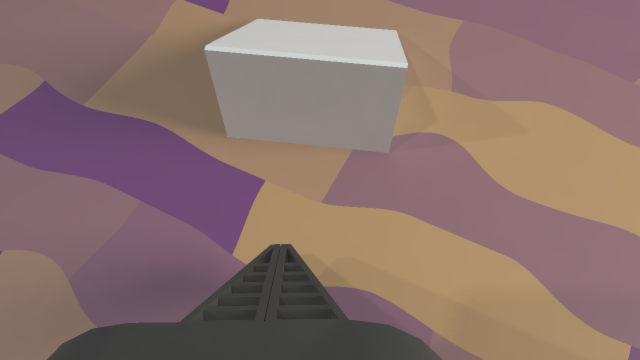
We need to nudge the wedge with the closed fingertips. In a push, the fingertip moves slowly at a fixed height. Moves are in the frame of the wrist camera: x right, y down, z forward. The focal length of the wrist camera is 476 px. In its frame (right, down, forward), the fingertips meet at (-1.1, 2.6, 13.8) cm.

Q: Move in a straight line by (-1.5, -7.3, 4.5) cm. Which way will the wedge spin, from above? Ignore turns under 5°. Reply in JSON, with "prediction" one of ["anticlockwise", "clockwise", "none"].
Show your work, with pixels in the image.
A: The push goes from (281, 268) to (252, 55).
In the image, it goes mostly up.
The center of mass is at (314, 72). Projected to the push's height, it's at (314, 79).
The push's line passes left of the center of mass.
Pushing up, left of the center of mass, turns it clockwise.
Answer: {"prediction": "clockwise"}
